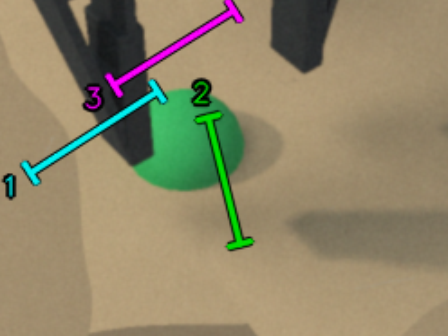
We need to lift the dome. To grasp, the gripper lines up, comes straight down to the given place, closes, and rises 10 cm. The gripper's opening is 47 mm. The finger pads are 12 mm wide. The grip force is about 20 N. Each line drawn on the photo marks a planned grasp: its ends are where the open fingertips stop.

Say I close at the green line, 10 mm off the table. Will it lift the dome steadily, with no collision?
No
